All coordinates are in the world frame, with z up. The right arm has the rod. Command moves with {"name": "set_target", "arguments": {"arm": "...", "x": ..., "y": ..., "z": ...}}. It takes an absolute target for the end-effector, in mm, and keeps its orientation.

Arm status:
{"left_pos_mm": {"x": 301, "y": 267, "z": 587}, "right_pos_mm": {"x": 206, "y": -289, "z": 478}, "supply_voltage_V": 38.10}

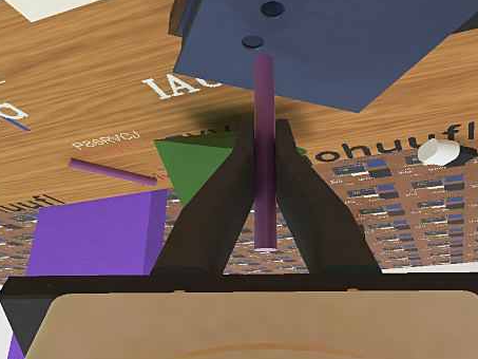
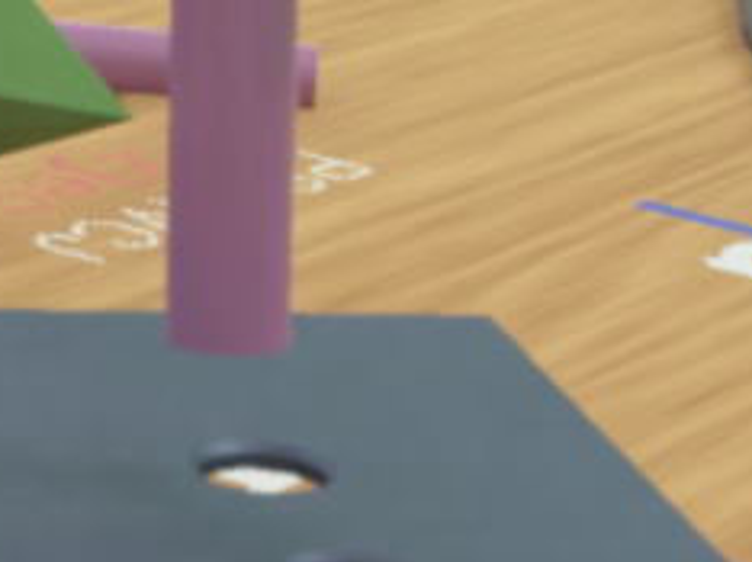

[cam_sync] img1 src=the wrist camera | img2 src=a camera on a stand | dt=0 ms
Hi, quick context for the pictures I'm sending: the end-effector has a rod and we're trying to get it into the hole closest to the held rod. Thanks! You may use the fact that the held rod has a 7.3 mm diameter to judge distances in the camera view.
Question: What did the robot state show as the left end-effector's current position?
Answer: {"x": 301, "y": 267, "z": 587}
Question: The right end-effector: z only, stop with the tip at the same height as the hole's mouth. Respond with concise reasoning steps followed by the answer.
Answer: Now at {"x": 206, "y": -289, "z": 478}
Move by {"x": 0, "y": 0, "z": -9}
x: 206 + 0 = 206
y: -289 + 0 = -289
z: 478 - 9 = 469
Answer: {"name": "set_target", "arguments": {"arm": "right", "x": 206, "y": -289, "z": 469}}
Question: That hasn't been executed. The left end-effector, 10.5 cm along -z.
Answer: {"name": "set_target", "arguments": {"arm": "left", "x": 301, "y": 267, "z": 482}}
